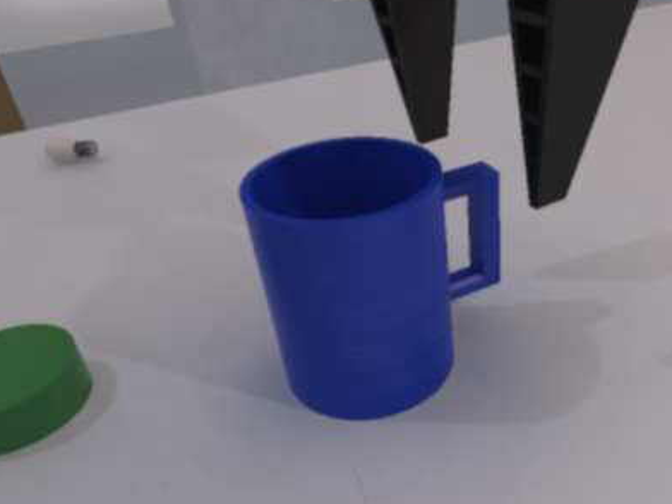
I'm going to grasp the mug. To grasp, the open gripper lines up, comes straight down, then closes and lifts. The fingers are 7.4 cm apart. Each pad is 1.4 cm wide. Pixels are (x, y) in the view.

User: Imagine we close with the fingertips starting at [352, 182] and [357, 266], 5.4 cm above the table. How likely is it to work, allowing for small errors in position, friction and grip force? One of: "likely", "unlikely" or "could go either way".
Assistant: likely
